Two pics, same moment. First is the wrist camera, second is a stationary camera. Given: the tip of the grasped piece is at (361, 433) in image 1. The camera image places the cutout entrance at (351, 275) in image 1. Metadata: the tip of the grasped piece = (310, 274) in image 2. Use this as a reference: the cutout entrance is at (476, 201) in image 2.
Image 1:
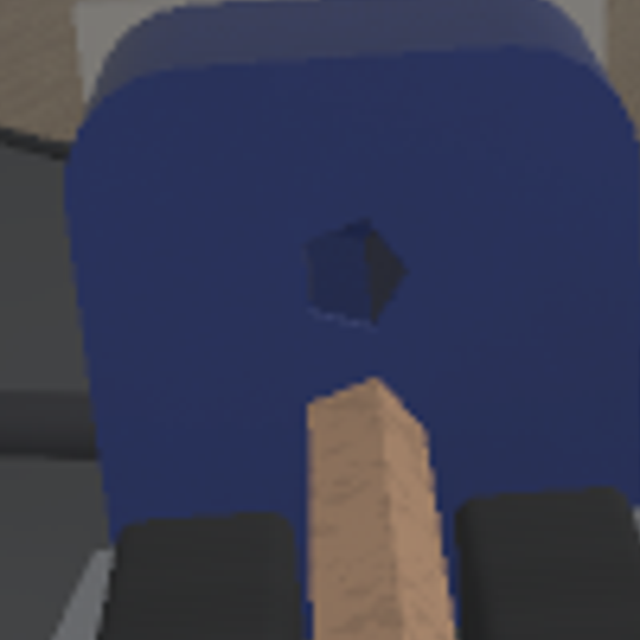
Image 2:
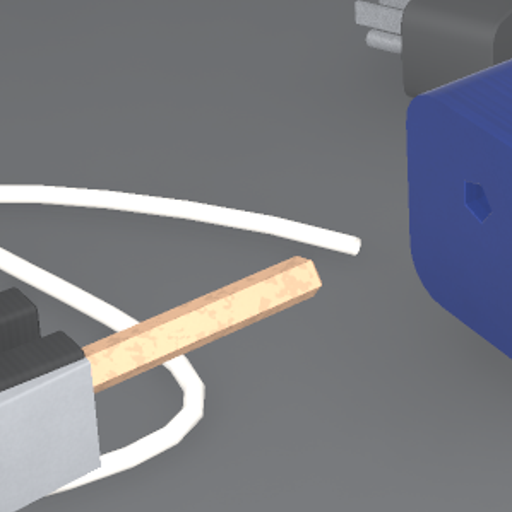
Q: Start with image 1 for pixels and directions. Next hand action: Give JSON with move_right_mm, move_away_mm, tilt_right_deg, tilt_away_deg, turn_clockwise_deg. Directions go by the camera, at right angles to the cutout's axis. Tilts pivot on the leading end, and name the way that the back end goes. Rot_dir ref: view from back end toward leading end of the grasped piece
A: {"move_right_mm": 0.1, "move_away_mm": -0.2, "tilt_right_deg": 0, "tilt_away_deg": 0, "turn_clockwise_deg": 0}
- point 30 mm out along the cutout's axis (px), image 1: (359, 384)
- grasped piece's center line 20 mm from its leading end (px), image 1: (370, 536)
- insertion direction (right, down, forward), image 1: [-0.07, -0.48, 0.87]
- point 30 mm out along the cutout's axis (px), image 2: (355, 253)
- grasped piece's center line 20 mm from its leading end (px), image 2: (221, 313)
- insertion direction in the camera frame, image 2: [0.73, -0.34, 0.59]
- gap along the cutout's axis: 41 mm
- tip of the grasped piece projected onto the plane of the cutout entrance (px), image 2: (476, 202)
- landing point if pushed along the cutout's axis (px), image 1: (350, 278)
